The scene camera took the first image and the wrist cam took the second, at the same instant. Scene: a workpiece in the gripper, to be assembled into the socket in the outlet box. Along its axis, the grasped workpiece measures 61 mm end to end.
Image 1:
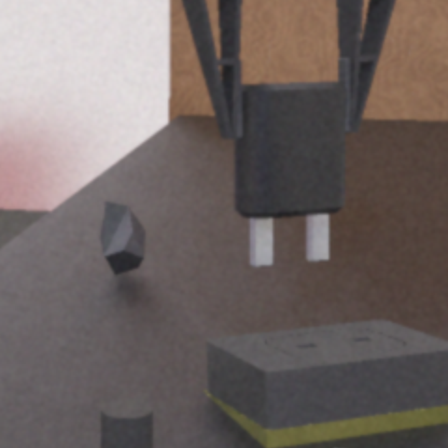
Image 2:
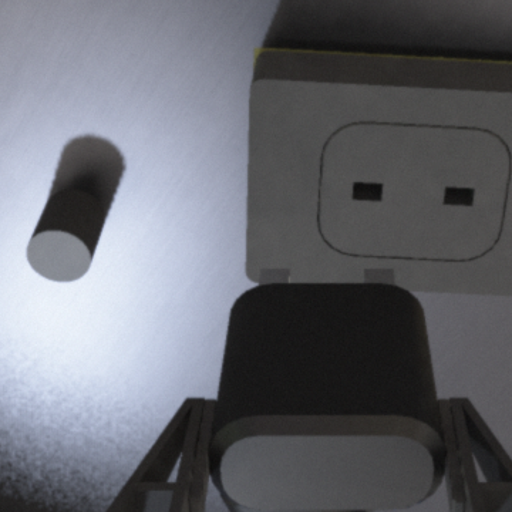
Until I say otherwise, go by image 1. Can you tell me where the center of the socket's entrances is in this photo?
[334, 342]
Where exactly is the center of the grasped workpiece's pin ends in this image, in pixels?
[289, 263]
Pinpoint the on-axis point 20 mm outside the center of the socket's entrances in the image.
[334, 288]
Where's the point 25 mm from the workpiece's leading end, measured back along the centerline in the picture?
[289, 190]
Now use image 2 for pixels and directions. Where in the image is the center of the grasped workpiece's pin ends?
[327, 275]
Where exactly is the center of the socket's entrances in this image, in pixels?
[413, 194]
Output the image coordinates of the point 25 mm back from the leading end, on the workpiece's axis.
[327, 344]
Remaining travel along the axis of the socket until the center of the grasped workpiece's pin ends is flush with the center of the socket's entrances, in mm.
31.3 mm
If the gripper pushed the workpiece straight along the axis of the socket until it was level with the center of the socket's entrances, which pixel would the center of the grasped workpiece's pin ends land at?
[328, 207]
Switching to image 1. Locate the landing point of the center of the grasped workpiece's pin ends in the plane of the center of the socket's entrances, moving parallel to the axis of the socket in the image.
[290, 351]
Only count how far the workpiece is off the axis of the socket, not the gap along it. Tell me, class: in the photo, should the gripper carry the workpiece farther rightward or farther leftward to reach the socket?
It should carry it farther rightward.
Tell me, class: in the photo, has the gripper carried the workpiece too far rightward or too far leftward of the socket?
It has carried it too far leftward.
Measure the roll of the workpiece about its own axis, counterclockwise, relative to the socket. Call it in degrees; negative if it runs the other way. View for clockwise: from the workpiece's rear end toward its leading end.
+3
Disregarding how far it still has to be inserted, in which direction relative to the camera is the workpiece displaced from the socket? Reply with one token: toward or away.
toward
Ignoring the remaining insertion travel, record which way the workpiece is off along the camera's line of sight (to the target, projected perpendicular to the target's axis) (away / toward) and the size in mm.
Toward, 13.7 mm
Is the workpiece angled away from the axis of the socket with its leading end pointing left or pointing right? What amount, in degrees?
0 degrees
